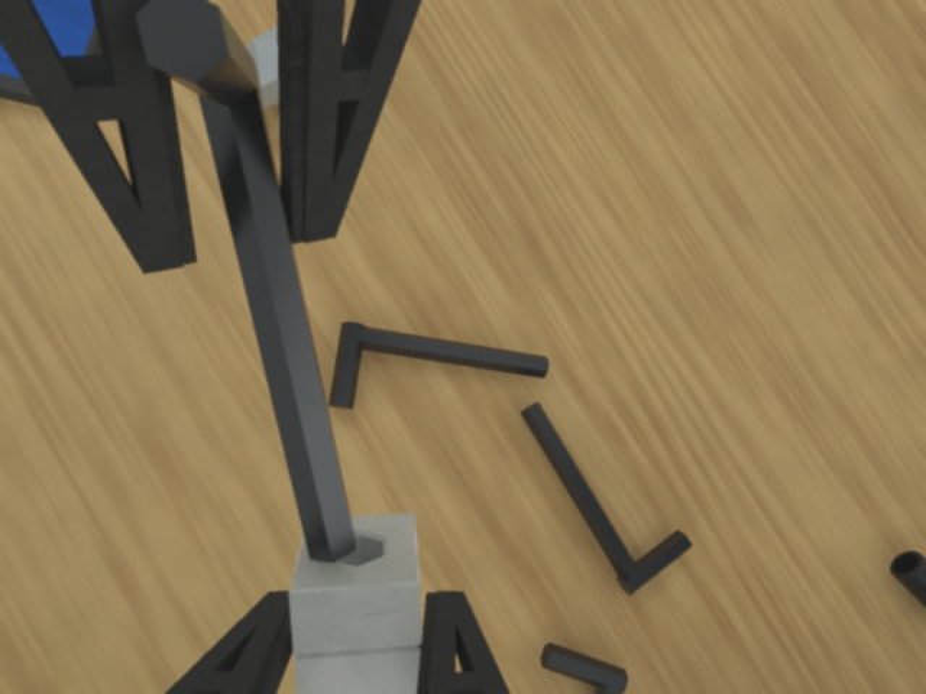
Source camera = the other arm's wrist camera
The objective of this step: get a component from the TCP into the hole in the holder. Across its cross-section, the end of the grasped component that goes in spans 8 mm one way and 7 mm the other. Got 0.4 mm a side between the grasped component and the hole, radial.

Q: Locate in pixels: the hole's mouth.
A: (358, 547)
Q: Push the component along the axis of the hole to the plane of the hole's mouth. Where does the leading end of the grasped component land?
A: (334, 556)
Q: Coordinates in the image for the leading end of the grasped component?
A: (333, 549)
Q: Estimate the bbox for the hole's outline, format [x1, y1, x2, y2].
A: [332, 532, 383, 563]
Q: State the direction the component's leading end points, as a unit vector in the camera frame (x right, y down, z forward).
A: [0.14, 0.95, 0.28]
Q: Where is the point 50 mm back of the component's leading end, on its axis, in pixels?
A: (259, 222)
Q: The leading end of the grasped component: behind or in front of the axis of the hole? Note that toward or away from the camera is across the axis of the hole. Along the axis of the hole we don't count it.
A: in front
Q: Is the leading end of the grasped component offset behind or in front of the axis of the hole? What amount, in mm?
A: in front, 1.7 mm
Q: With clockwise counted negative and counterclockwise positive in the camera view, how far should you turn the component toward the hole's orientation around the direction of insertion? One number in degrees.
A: -5°
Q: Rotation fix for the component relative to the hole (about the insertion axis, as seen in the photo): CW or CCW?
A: CW
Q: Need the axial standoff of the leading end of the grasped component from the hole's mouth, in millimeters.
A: 1.1 mm
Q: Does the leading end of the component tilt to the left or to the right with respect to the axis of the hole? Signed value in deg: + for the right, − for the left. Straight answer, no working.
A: 8
